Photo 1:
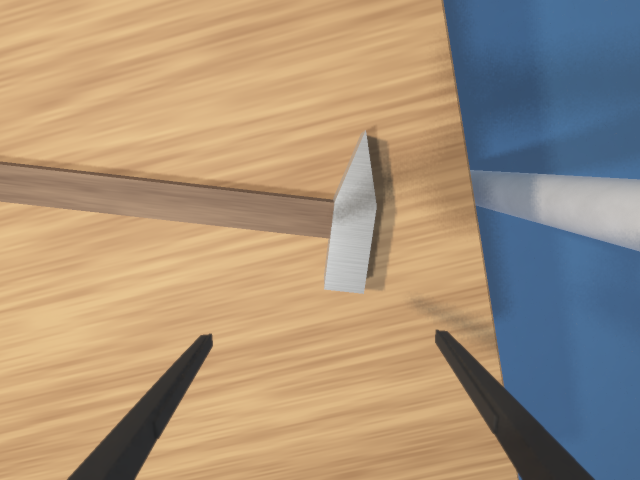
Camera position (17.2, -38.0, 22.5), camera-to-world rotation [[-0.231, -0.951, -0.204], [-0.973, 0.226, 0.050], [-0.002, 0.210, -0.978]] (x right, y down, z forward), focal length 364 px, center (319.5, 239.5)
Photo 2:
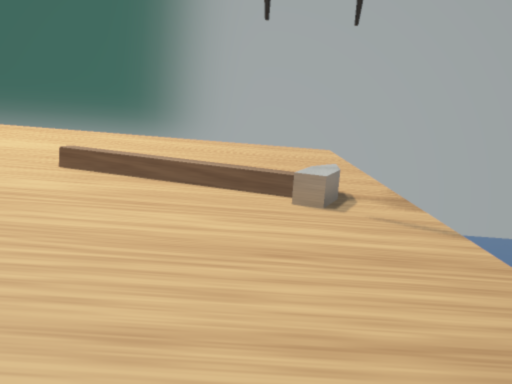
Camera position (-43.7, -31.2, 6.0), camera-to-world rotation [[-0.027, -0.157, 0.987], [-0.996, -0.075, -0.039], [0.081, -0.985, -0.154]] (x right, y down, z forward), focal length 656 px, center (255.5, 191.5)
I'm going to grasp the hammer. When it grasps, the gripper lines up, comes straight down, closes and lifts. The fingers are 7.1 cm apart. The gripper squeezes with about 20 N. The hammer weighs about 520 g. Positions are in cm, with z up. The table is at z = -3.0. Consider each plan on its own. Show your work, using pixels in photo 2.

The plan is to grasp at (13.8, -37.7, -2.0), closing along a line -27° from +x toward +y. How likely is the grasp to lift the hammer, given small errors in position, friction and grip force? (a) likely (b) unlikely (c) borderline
Open fingertips: (288, 188) and (317, 181)
Their height above the table: 1.0 cm
Way in: clear.
The fingers overlap it by 1.0 cm from their tips.
Width at the pads: 2.4 cm
Once gripped, the pads press on it about 5° from head-on.
Weight: about 520 g
Center of mass: (299, 182), 0.1 cm horizontally from the middle of where it's gripped
The pads can hold that.
Answer: a

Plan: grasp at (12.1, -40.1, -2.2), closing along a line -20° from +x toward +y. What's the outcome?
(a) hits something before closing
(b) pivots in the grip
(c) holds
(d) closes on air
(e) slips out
Open fingertips: (323, 198) and (340, 188)
Their height above the table: 0.8 cm
Way in: a finger hits the hammer at (323, 175).
Answer: a

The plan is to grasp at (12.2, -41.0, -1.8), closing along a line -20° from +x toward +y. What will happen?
Open fingertips: (335, 193) and (350, 184)
Their height above the table: 1.2 cm
Way in: clear.
Between the pads: nothing. They close 0.5 cm to the side of it.
Answer: The fingers miss it, and close on air.
